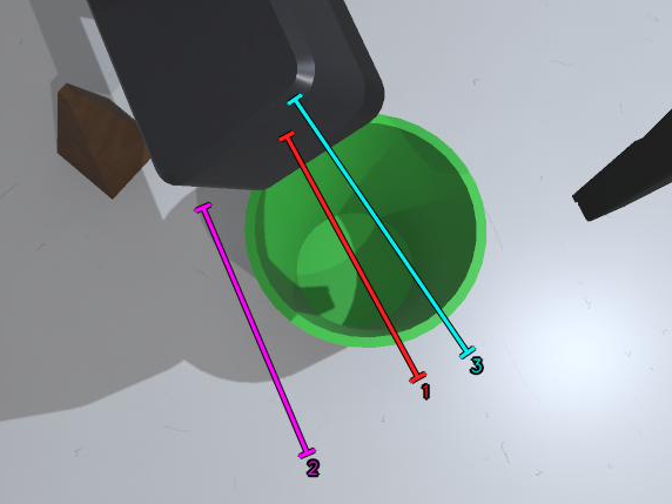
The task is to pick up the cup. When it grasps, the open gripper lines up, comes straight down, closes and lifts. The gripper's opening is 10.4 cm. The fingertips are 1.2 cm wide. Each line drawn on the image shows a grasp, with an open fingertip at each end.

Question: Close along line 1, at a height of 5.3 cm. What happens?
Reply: It's held firmly, and lifts cleanly.
